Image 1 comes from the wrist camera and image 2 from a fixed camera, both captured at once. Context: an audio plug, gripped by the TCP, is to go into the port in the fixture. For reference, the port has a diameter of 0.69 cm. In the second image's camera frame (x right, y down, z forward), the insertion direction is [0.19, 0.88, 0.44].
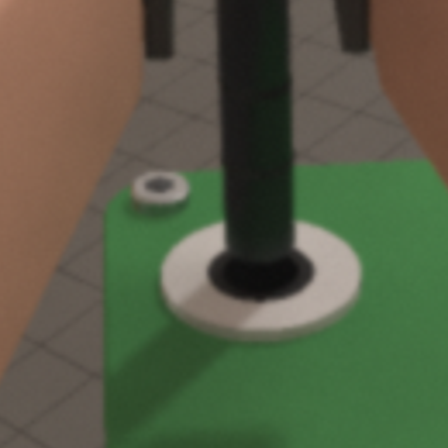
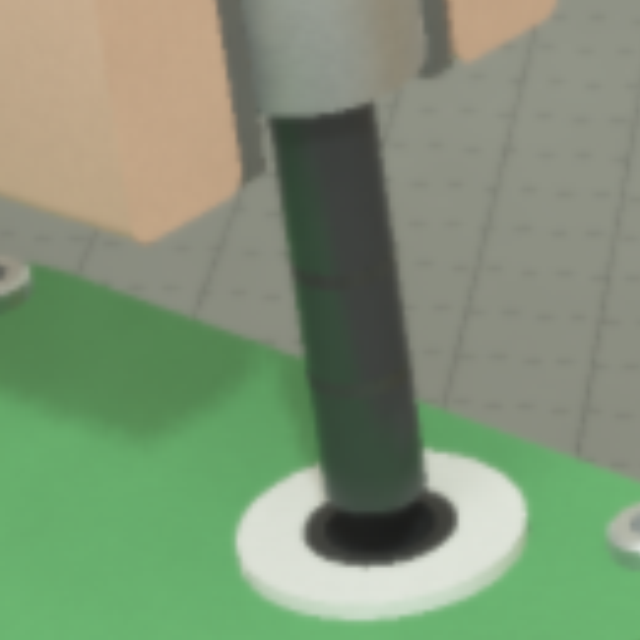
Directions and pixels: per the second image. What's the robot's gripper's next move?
It's lined up and straight, so push it straight in.
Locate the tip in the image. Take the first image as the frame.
(260, 251)
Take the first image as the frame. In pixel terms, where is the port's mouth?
(260, 271)
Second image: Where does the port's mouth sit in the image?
(380, 525)
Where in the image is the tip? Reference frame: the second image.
(377, 498)
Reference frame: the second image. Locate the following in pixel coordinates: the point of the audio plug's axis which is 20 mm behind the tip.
(336, 212)
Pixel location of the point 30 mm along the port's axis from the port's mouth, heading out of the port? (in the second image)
(317, 93)
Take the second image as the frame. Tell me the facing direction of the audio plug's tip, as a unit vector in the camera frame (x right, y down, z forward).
[0.19, 0.88, 0.44]
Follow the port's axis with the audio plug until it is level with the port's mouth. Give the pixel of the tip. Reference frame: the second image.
(381, 526)
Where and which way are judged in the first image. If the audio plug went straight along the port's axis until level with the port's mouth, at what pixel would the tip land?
(260, 270)
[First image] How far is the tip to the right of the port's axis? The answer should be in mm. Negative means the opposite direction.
0.0
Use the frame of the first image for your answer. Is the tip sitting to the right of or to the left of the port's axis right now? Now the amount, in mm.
0.0 mm
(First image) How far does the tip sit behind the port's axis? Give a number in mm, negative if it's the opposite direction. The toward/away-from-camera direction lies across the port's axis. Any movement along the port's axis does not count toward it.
+0.1
